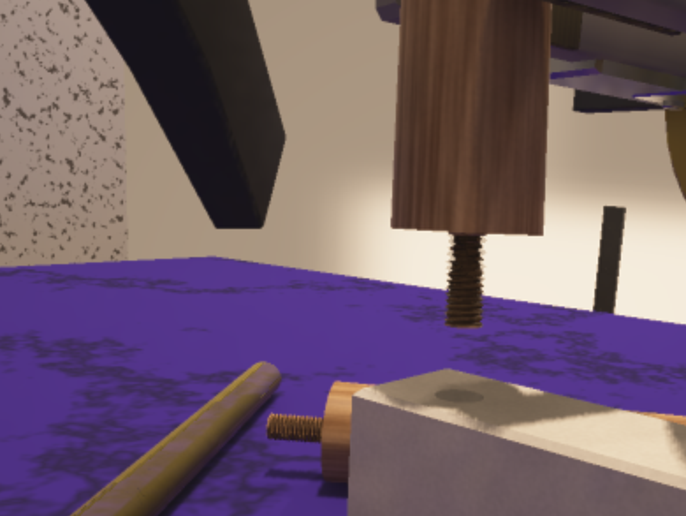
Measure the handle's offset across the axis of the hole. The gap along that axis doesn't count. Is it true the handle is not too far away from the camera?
No

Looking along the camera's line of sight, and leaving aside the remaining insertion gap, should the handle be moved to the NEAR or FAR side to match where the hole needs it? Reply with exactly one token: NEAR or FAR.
NEAR

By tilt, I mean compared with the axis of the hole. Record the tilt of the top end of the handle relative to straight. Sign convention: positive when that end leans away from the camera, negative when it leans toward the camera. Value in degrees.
2°

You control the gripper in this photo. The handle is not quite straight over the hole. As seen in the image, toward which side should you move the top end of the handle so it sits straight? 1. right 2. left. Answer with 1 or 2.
1
